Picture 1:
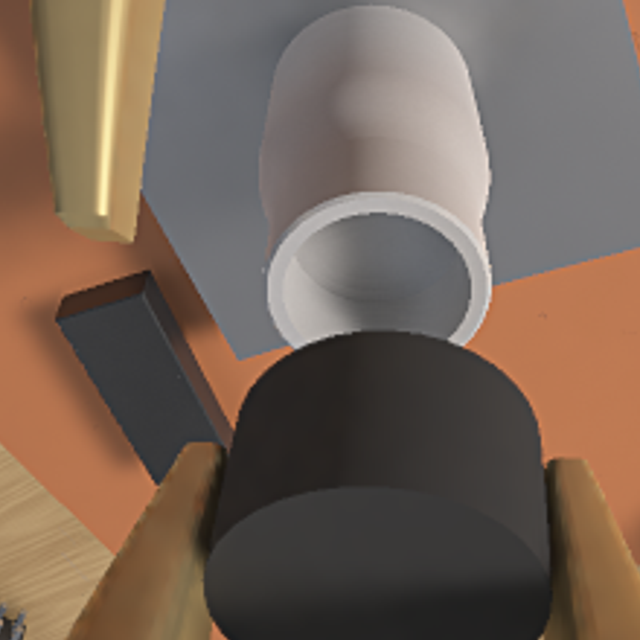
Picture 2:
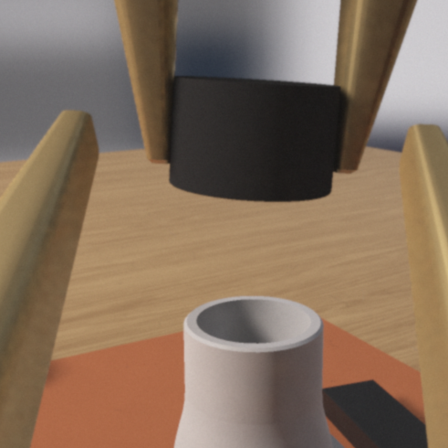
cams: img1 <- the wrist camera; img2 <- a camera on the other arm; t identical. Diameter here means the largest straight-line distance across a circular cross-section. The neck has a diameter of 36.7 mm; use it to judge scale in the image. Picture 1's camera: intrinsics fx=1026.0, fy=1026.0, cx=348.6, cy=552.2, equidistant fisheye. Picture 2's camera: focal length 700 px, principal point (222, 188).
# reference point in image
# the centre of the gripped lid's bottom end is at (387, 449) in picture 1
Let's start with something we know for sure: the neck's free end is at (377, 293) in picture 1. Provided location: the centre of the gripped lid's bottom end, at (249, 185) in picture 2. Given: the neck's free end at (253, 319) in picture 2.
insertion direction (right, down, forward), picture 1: [0.01, -0.76, 0.65]
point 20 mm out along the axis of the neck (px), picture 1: (379, 371)
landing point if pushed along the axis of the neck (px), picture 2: (249, 318)
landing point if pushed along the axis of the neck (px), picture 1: (382, 296)
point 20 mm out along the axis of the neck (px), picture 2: (253, 246)

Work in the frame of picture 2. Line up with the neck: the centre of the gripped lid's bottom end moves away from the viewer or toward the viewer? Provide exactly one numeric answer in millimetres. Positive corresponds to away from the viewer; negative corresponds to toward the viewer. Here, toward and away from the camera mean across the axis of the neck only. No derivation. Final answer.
-0.6
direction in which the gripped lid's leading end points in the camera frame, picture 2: [-0.06, 0.98, 0.18]
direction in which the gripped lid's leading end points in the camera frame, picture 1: [0.07, -0.77, 0.64]
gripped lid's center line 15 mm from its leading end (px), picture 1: (381, 534)
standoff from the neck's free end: 35.8 mm

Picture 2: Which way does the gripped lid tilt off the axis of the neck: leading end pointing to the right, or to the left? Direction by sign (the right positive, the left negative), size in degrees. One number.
-4

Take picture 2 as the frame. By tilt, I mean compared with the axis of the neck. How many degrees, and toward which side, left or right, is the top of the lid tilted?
4 degrees, right

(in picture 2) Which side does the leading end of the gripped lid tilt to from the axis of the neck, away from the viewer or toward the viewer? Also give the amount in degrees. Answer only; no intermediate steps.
2 degrees toward

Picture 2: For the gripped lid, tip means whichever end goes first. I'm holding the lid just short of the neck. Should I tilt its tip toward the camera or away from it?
Away from the camera.
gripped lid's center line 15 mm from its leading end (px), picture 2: (253, 126)

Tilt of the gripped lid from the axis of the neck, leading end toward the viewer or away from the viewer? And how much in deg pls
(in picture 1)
1 degree toward
